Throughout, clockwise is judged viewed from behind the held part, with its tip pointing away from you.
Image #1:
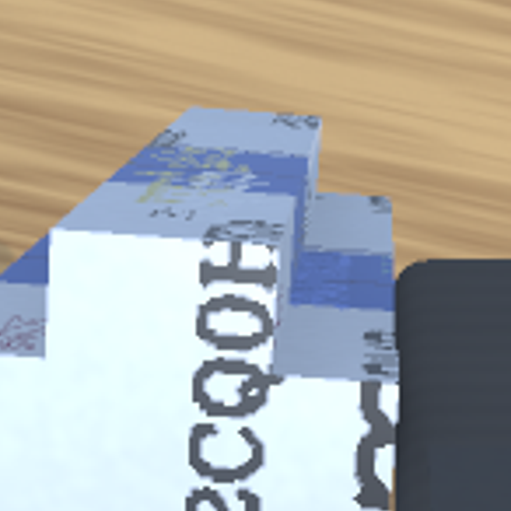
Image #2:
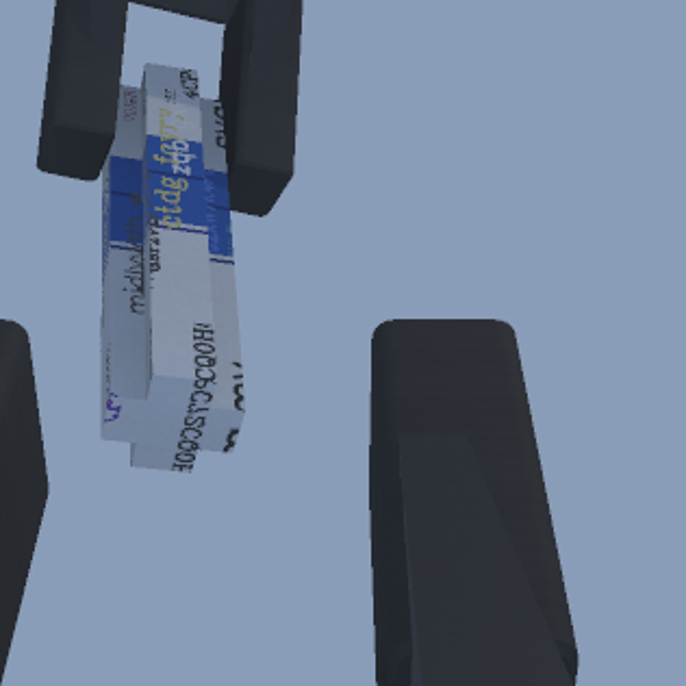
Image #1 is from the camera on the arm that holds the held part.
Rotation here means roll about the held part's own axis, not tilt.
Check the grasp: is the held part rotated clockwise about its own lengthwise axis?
Yes
